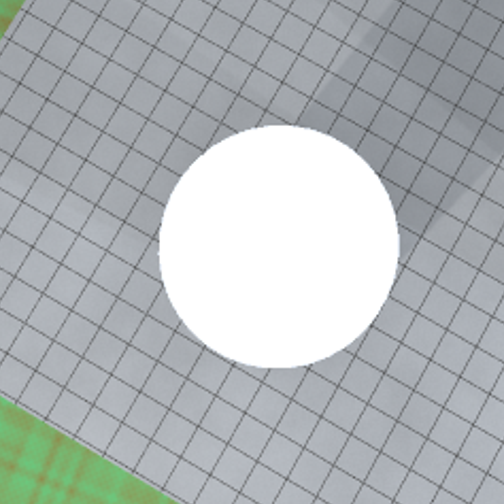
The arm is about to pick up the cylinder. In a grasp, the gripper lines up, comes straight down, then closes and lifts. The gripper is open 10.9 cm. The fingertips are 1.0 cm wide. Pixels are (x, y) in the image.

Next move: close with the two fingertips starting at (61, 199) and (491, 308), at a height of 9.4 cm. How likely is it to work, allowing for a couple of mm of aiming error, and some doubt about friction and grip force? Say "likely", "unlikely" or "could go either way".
could go either way
